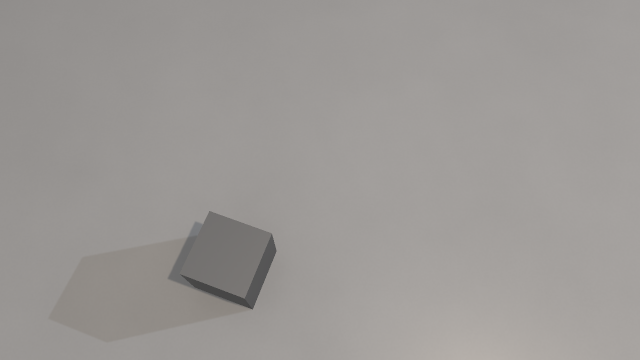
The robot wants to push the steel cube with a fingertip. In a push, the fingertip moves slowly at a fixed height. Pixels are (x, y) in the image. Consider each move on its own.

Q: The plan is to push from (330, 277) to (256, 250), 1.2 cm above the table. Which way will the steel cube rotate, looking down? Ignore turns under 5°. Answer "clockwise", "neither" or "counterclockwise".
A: counterclockwise

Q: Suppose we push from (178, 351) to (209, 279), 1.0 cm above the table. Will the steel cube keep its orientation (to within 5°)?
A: No

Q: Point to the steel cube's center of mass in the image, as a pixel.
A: (231, 261)
